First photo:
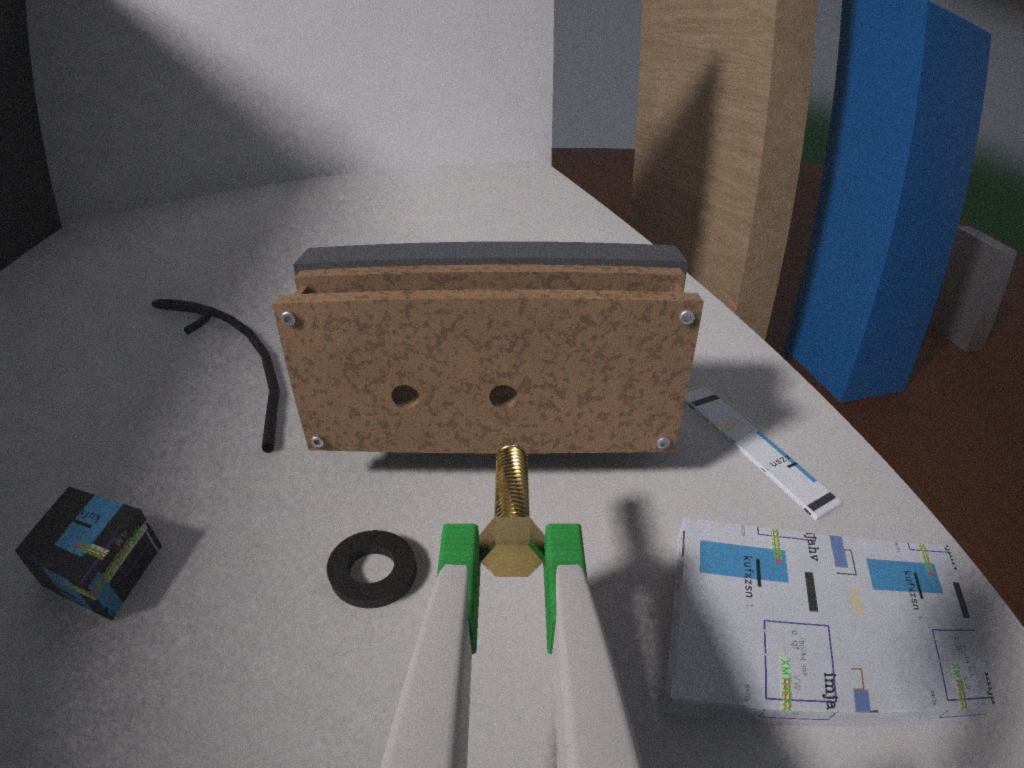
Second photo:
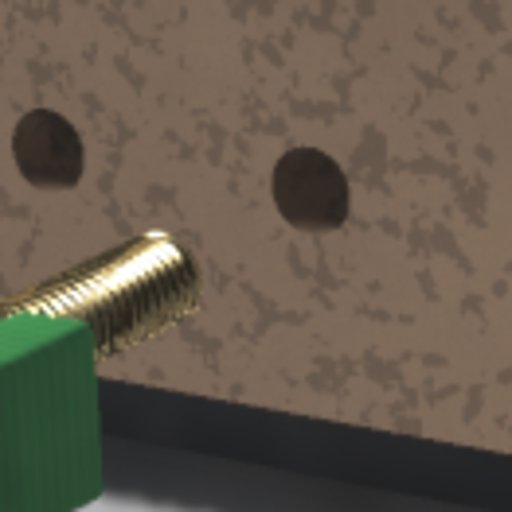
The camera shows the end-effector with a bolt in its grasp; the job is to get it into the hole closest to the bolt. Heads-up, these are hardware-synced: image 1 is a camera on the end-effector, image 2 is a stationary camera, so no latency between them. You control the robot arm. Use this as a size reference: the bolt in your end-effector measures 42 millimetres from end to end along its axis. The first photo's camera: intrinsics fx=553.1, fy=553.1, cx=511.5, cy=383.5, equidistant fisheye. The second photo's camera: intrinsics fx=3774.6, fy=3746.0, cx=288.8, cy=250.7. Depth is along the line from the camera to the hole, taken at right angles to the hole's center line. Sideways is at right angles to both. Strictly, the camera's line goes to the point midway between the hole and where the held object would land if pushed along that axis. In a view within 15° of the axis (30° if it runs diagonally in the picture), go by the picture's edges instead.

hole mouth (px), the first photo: (503, 396)
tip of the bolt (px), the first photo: (511, 455)
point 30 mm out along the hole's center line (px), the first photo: (502, 451)
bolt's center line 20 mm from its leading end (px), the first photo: (511, 501)
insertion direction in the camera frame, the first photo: [0.00, -0.55, 0.83]
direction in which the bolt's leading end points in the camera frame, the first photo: [0.00, -0.55, 0.83]
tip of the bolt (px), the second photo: (165, 275)
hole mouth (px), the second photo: (310, 191)
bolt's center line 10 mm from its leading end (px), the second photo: (109, 303)
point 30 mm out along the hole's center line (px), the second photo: (154, 266)
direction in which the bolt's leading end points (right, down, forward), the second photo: [0.54, -0.27, 0.79]
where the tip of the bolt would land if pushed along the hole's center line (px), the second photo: (333, 193)
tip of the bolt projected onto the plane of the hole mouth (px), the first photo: (511, 396)
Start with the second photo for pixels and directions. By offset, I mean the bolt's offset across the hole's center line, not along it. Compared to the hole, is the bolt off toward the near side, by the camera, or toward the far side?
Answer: Toward the near side, 3 mm.
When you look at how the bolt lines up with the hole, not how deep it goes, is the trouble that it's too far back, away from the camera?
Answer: No
